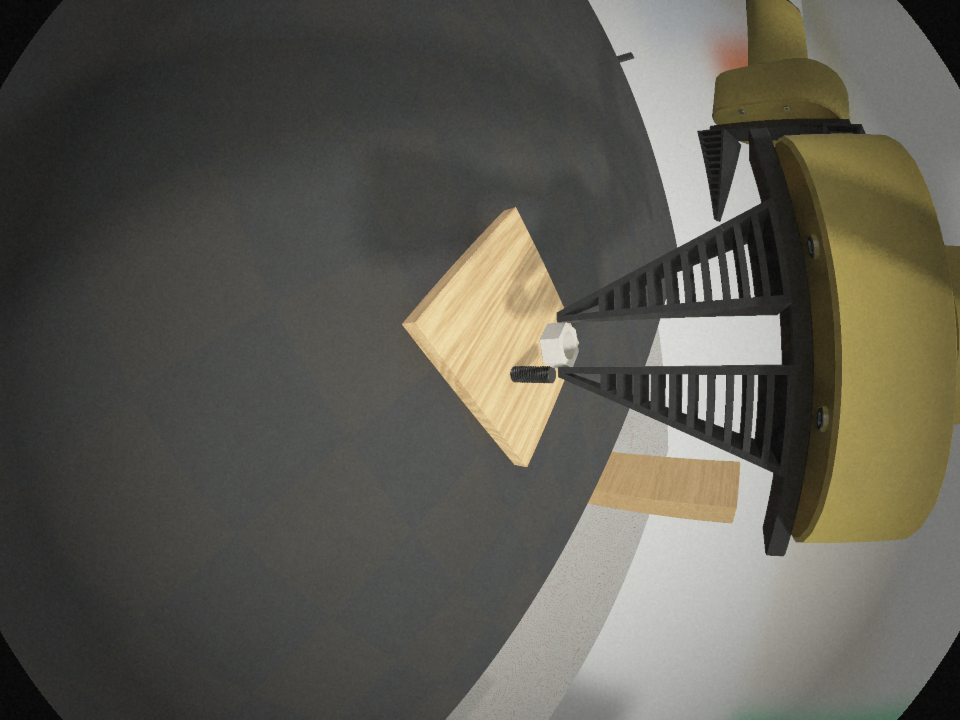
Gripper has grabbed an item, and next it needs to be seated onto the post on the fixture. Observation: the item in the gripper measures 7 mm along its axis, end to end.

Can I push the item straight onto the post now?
No. Move the item 11 mm down in the image and 39 mm away from the camera. Then push it straight on.
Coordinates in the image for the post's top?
(552, 374)
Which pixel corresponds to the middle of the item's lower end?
(550, 346)
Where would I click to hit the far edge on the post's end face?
(556, 374)
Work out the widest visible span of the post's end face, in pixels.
17
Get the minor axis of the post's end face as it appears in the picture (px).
8
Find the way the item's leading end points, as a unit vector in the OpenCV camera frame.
[-0.76, 0.01, 0.65]
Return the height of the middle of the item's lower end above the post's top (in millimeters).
20
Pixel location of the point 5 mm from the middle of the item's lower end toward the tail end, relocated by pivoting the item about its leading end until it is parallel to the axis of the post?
(564, 345)
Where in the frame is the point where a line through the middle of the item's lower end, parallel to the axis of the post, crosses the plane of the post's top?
(500, 348)
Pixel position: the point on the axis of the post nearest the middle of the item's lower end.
(594, 375)
